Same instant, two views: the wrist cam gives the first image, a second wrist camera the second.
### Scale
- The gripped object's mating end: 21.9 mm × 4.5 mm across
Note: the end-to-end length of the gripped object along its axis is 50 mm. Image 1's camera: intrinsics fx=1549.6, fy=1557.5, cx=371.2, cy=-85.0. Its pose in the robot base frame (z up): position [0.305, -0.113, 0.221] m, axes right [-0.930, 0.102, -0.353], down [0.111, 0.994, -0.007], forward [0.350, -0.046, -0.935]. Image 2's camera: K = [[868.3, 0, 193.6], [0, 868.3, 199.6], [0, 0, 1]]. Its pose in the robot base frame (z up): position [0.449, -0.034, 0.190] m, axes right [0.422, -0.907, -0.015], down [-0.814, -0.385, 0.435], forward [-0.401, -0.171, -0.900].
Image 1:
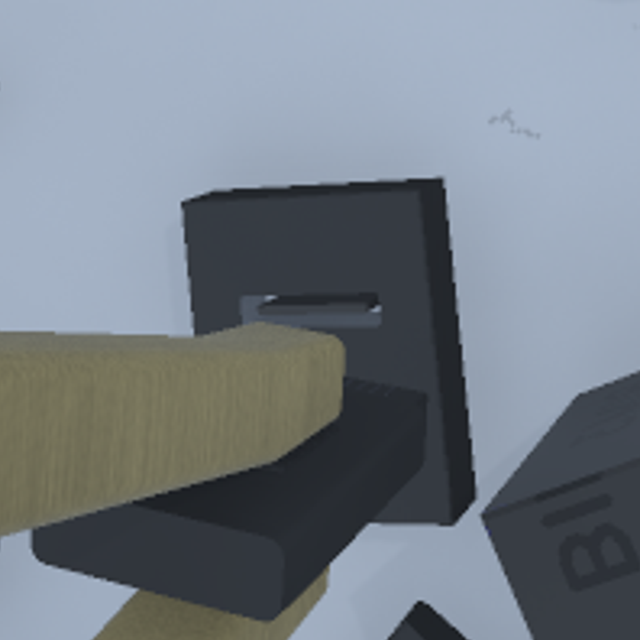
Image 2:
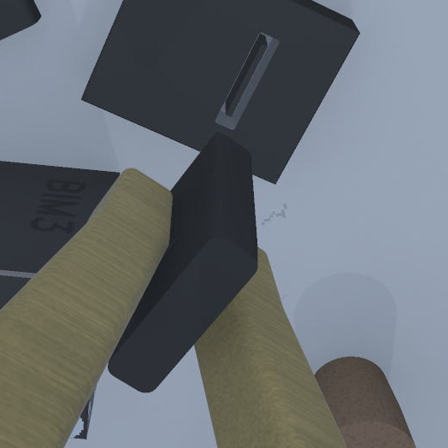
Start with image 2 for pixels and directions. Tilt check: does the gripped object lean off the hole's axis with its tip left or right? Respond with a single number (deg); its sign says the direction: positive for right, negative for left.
1

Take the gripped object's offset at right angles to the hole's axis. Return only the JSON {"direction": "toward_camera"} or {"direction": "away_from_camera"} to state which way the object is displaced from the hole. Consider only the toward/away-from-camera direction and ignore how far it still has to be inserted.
{"direction": "away_from_camera"}

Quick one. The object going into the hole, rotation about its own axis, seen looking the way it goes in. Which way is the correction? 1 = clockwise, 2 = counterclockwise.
2

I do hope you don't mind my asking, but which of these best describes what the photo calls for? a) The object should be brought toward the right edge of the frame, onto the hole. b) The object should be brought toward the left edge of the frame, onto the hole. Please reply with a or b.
a

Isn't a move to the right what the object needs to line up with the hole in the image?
Yes

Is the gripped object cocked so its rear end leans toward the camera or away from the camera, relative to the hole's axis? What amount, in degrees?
2° toward

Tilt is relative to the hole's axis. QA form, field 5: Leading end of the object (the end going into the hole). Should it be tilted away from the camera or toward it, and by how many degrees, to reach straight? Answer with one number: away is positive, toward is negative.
-2°
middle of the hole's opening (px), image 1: (309, 310)
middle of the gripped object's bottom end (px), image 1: (347, 393)
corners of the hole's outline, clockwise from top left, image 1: (239, 296), (378, 292), (381, 325), (242, 328)
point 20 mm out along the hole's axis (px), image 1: (251, 345)
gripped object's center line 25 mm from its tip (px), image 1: (263, 461)
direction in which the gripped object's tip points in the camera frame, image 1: [0.36, -0.02, 0.93]
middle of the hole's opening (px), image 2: (246, 82)
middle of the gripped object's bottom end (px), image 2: (192, 180)
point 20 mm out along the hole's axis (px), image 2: (250, 114)
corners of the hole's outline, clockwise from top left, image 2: (260, 31), (280, 41), (233, 130), (214, 122)
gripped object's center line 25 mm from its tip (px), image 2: (187, 238)
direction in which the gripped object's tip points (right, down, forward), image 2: [0.03, -0.41, 0.91]
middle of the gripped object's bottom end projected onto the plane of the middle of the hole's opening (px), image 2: (194, 133)
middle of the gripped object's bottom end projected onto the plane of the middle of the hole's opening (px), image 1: (410, 344)
